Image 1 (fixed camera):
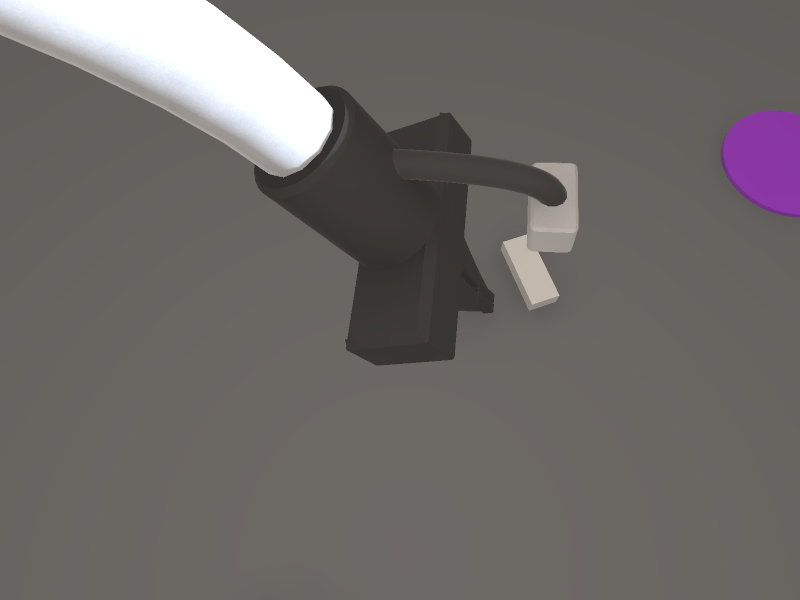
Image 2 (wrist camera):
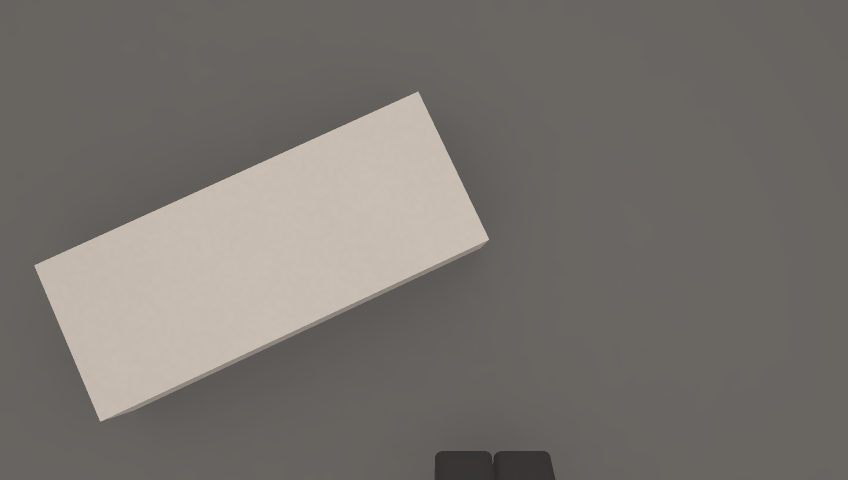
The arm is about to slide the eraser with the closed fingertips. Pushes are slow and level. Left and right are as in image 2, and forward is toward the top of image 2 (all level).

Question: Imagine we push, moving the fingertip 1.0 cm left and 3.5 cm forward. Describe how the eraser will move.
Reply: It slides, and turns counterclockwise by about 25° (seen from above).
